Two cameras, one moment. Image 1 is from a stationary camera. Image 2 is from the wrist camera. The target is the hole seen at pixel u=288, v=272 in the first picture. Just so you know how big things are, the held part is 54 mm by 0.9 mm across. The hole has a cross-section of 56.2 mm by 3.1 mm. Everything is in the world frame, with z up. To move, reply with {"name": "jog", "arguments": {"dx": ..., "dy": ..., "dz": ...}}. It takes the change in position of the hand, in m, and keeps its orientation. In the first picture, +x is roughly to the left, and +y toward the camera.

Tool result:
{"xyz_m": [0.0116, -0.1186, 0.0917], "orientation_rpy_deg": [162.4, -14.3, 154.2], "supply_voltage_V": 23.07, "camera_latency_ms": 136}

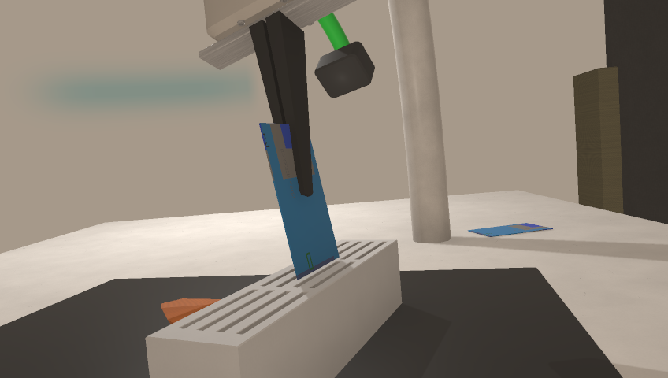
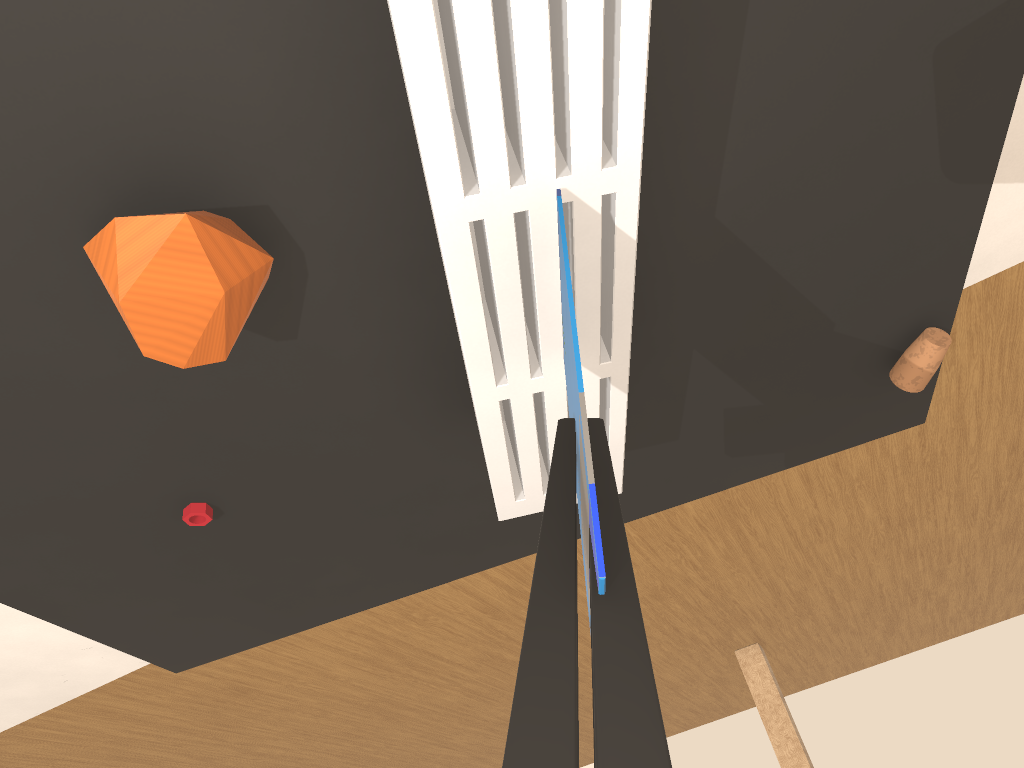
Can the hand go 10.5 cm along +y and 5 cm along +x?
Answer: {"name": "jog", "arguments": {"dx": 0.0500, "dy": 0.1050, "dz": 0.0000}}
